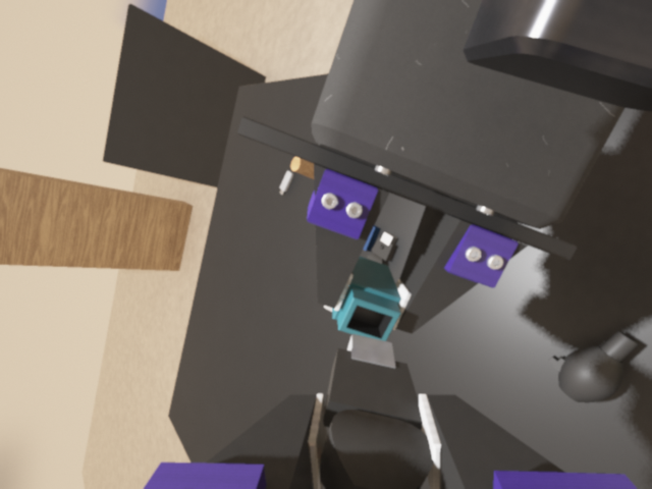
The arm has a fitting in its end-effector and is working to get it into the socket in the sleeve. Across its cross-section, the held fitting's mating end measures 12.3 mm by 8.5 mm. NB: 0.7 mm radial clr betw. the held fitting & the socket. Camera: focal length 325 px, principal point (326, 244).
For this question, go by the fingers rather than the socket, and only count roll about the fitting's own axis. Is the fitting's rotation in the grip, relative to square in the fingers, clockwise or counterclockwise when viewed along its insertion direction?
Clockwise

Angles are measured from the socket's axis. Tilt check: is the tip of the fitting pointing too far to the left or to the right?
right

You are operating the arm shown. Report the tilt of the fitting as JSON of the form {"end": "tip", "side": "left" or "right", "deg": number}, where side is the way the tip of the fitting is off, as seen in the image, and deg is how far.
{"end": "tip", "side": "right", "deg": 5}

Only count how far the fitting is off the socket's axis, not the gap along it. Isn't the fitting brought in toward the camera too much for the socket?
Yes

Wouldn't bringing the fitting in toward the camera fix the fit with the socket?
No

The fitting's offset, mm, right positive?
-1.9 mm

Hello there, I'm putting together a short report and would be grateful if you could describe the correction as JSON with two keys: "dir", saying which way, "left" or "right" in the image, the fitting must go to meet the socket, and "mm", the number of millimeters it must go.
{"dir": "right", "mm": 1.9}

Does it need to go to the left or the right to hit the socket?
right

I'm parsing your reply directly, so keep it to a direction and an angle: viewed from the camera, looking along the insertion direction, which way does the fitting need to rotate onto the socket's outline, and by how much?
clockwise 9°
